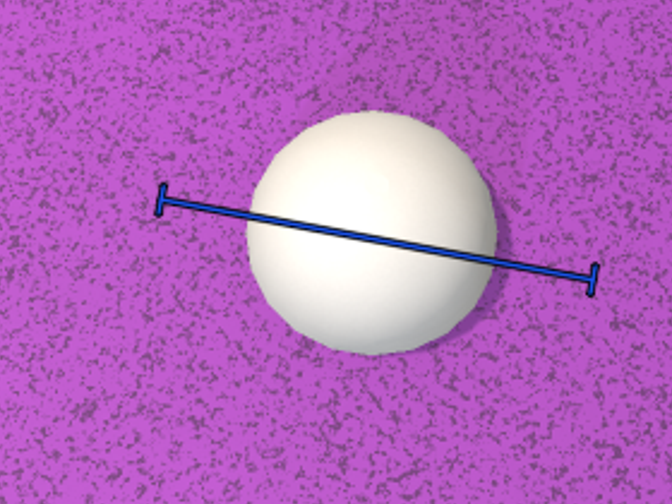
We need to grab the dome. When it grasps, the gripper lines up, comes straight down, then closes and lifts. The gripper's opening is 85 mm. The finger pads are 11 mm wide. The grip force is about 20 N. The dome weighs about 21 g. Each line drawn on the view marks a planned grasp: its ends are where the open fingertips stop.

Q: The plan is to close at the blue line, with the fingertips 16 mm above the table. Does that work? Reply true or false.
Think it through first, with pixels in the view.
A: Open fingertips: (161, 199) and (592, 279)
Way in: clear.
The fingers overlap it by 10 mm from their tips.
They meet a corner or a slope.
That's too steep for friction to hold.
Answer: false
